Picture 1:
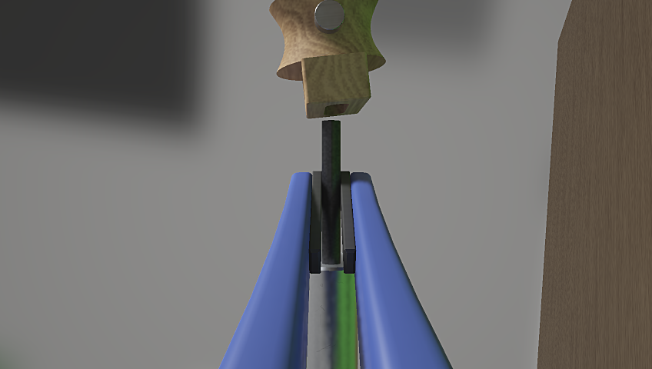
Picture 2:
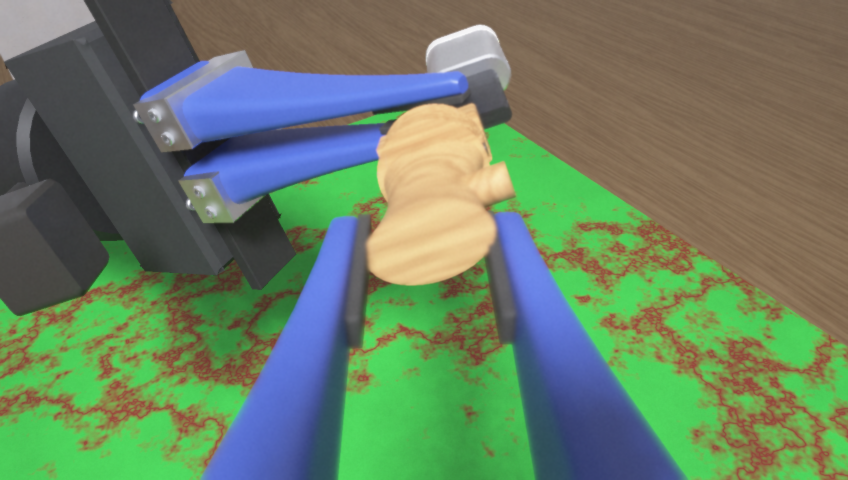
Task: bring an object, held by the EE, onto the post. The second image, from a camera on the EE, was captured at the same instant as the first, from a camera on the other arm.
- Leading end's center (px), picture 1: (335, 109)
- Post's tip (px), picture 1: (330, 124)
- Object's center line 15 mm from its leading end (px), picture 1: (327, 38)
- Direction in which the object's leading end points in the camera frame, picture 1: [0.11, 0.99, 0.02]
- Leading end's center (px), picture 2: (434, 143)
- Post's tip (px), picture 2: (479, 122)
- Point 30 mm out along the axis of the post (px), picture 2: (492, 175)
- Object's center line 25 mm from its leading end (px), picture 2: (432, 178)
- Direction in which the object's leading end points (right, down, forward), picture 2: [0.03, -0.42, 0.91]
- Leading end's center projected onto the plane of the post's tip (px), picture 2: (434, 140)
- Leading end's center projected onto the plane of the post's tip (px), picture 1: (335, 118)
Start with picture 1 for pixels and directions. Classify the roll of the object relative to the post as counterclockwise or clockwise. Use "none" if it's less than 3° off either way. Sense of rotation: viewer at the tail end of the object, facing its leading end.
none
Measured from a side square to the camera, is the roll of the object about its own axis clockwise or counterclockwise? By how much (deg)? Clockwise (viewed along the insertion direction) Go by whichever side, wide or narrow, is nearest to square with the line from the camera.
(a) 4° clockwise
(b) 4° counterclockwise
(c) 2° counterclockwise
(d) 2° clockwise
b
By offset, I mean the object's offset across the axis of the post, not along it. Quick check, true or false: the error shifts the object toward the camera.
True
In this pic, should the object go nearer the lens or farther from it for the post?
Farther
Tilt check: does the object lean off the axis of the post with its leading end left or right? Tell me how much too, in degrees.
6° right
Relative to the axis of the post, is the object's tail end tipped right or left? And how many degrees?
6° left
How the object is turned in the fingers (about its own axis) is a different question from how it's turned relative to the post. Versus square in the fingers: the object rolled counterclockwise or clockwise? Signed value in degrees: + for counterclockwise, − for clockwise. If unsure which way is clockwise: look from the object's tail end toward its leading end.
+20
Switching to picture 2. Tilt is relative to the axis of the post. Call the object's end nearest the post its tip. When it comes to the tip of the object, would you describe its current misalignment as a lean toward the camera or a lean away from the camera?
Away
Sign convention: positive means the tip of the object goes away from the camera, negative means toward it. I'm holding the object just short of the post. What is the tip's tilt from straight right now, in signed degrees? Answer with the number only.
6
